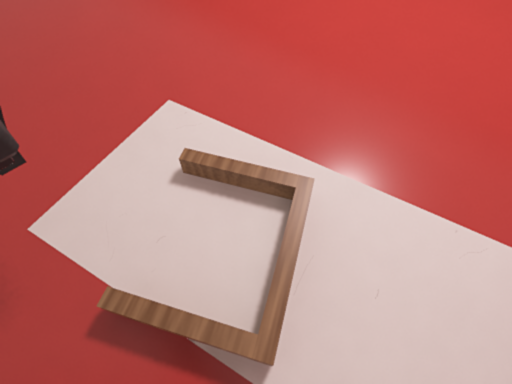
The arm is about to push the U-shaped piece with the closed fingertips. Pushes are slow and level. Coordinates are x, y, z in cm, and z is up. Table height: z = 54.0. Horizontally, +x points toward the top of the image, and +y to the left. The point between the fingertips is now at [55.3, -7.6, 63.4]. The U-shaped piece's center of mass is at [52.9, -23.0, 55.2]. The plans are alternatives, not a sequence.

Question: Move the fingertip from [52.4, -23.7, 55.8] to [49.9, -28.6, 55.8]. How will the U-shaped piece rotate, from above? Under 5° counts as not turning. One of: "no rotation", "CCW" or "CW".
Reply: no rotation

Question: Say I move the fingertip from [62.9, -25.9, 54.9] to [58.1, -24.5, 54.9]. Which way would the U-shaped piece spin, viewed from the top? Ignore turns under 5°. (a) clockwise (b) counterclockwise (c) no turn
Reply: c
